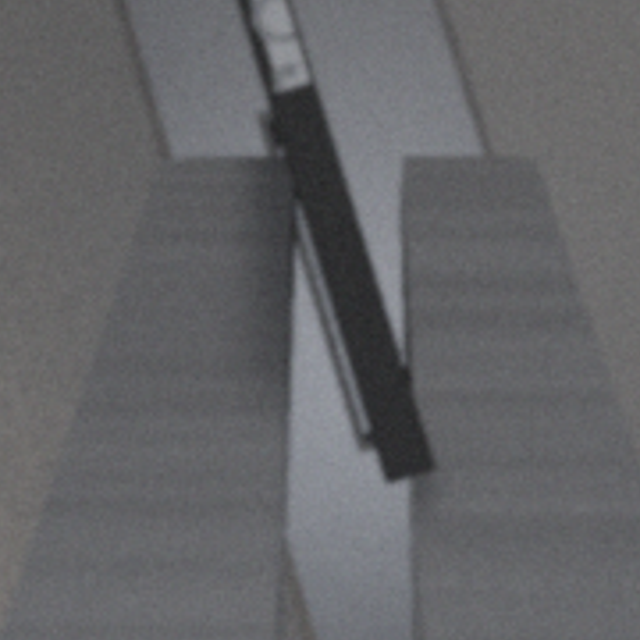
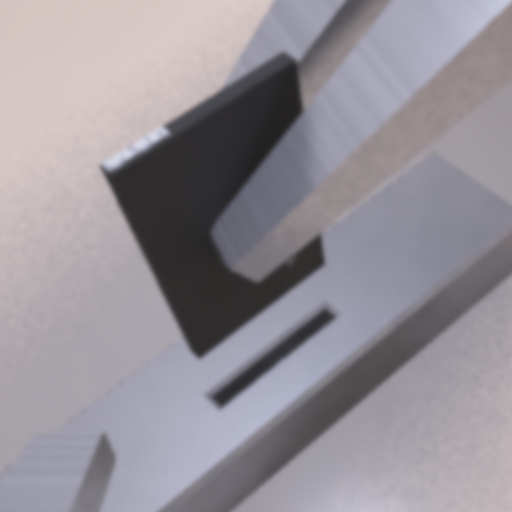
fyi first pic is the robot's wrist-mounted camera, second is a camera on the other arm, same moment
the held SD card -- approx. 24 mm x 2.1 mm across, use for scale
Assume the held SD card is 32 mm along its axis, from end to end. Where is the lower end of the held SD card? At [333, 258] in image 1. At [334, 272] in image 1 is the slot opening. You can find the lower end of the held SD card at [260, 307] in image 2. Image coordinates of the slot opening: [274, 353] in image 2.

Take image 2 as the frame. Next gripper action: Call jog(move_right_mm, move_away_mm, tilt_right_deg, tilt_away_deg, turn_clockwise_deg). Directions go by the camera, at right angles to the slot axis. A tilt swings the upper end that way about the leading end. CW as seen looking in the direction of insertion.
jog(0.0, -0.1, 0, 0, 0)

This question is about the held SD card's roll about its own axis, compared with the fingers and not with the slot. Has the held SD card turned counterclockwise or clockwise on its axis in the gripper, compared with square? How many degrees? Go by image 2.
Counterclockwise, 17°
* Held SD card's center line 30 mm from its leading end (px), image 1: [323, 197]
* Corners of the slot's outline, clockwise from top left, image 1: [267, 119], [303, 108], [402, 429], [366, 441]
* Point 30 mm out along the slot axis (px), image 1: [327, 227]
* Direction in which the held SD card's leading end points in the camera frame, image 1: [0.00, 0.11, 0.99]
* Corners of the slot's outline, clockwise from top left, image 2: [209, 394], [324, 304], [336, 314], [220, 405]
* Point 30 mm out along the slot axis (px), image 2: [232, 211]
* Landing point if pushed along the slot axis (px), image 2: [274, 353]
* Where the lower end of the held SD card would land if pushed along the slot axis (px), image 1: [335, 272]

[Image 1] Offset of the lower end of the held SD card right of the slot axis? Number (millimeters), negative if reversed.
0.1

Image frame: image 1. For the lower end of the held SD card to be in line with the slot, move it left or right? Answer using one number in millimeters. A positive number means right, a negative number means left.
-0.1
